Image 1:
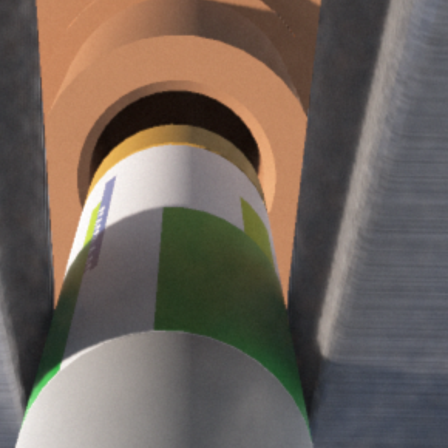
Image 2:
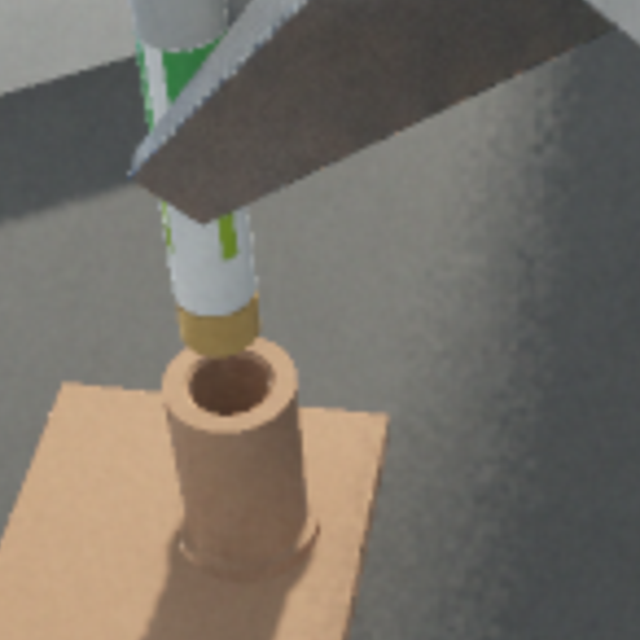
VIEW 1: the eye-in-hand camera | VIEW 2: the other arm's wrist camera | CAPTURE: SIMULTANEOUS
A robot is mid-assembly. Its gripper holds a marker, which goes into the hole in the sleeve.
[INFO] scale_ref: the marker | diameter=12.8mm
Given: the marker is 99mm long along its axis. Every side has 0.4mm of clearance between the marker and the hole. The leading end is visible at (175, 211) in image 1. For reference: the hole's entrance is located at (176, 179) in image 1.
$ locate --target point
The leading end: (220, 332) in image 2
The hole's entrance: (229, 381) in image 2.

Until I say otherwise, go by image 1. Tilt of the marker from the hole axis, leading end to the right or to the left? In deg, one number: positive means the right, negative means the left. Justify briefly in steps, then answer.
Leading end at (175, 211)
50 mm back along its center line: (166, 418)
If it were straight, that would be at (172, 420)
The difference has a component of 5.6 px to the left
At about 21.49 px/mm, that's 5.6 / 21.49 = 0.3 mm
Its back end leans asin(0.3 / 50) = 0° that way
Answer: 0
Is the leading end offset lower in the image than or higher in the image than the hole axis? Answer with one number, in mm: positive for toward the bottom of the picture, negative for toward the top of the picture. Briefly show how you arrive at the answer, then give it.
Leading end at (175, 211), hole at (176, 179)
Gap along the axis ≈ 11.3 mm
Pushed straight in, it lands at (176, 183)
Its miss has a component of 3.5 px toward the bottom of the picture
Scale that way ≈ 12.83 px/mm
Offset = 3.5 / 12.83 = 0.3 mm
Answer: +0.3
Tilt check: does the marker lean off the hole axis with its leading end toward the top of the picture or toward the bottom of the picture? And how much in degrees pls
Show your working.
Leading end at (175, 211)
50 mm back along its center line: (166, 418)
If it were straight, that would be at (172, 420)
The difference has a component of 1.9 px toward the top of the picture
At about 20.5 px/mm, that's 1.9 / 20.5 = 0.1 mm
Its back end leans asin(0.1 / 50) = 0° that way
Answer: 0°
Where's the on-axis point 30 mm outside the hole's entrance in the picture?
(174, 265)
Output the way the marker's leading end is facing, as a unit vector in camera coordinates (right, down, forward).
[0.06, -0.28, 0.96]
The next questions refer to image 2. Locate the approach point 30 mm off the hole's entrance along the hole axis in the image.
(210, 244)
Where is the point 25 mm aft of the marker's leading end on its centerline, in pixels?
(205, 212)
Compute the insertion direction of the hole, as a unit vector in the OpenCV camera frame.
[0.08, 0.75, 0.65]
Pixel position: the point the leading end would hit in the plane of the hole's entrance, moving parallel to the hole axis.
(227, 381)
